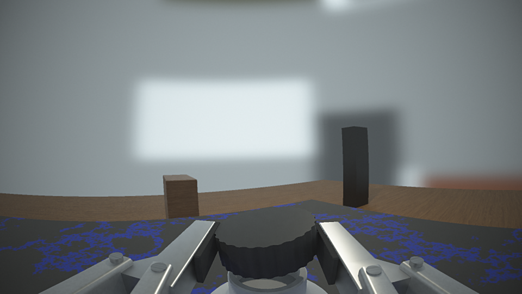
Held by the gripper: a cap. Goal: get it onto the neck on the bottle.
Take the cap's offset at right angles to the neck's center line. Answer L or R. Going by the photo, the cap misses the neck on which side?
R
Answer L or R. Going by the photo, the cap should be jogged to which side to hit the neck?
L
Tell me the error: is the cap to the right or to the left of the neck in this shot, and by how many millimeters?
To the right, 0.9 millimeters
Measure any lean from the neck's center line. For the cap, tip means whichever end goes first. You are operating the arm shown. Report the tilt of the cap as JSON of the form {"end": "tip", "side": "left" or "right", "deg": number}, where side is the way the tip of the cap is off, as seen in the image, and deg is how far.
{"end": "tip", "side": "right", "deg": 6}
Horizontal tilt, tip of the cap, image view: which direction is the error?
Right
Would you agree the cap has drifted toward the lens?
Yes
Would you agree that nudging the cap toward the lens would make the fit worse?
Yes
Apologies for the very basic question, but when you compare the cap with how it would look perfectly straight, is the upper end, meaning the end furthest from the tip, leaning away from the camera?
No
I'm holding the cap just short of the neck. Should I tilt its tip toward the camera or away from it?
Toward the camera.
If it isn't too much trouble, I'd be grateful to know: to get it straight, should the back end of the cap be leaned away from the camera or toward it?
Away
